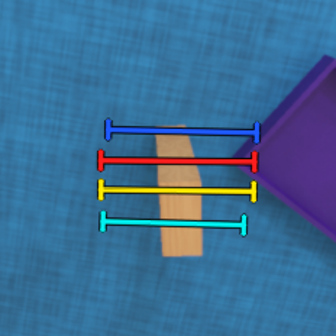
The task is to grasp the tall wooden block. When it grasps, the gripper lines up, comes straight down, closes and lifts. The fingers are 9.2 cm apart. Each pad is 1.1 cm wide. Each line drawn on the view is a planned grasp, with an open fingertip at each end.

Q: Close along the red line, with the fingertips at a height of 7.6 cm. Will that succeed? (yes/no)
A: yes
